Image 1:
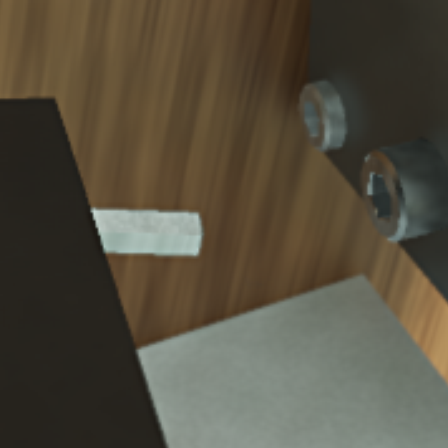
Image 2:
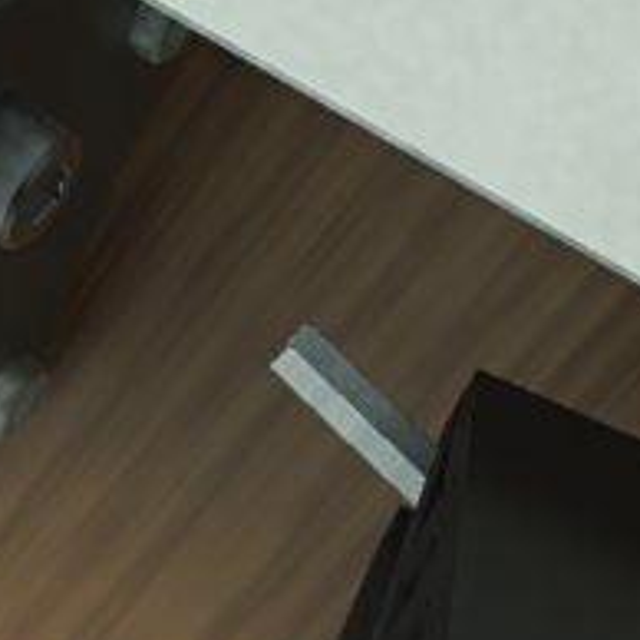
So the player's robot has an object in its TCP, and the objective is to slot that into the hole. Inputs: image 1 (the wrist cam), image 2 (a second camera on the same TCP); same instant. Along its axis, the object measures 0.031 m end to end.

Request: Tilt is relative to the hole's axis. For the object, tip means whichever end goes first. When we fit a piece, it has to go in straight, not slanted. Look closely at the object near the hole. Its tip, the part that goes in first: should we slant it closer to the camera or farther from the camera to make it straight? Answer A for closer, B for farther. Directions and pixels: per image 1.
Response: A
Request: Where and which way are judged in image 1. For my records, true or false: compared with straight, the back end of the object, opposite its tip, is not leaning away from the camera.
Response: True
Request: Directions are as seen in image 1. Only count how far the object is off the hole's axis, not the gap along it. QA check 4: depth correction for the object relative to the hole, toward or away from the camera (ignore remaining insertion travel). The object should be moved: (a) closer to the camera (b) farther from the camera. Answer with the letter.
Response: a
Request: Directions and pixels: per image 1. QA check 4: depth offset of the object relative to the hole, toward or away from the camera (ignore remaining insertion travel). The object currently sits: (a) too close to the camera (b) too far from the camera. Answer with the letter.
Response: b
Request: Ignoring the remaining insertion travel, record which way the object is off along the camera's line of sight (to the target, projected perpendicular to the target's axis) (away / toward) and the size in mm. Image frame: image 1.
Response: Away, 1.1 mm
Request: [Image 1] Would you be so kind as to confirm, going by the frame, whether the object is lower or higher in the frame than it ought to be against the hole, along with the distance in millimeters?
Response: Higher, 0.9 mm
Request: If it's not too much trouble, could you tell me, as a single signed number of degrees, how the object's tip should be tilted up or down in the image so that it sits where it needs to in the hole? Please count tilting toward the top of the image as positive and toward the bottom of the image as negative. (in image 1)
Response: +15.2°
